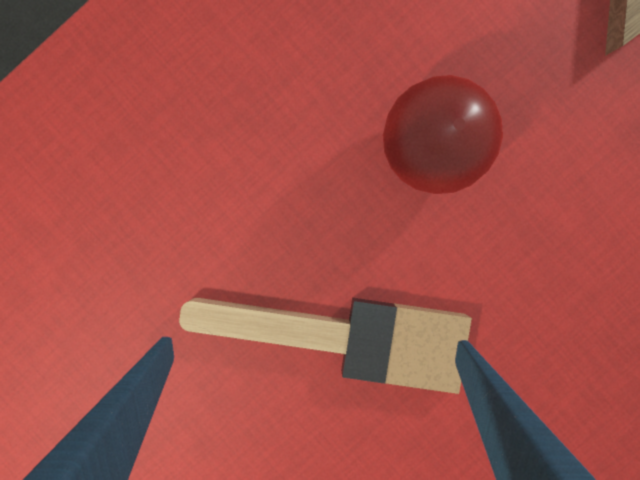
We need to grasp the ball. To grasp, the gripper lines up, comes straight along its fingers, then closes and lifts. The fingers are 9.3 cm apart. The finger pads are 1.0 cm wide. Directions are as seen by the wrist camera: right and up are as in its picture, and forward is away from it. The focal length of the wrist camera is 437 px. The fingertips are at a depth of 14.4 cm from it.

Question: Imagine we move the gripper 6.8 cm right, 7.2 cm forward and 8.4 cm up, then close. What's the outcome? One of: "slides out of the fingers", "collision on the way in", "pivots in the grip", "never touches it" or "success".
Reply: slides out of the fingers

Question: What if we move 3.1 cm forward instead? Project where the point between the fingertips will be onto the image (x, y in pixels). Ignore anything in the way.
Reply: (315, 330)

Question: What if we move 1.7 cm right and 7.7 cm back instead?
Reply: (422, 476)

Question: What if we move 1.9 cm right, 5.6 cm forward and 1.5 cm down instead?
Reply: (358, 351)

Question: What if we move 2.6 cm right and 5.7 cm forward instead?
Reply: (372, 318)

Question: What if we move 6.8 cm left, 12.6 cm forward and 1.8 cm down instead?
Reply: (207, 327)

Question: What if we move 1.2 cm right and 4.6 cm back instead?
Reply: (367, 401)

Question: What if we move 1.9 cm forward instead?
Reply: (315, 336)

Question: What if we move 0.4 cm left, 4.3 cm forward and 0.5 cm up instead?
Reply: (307, 311)
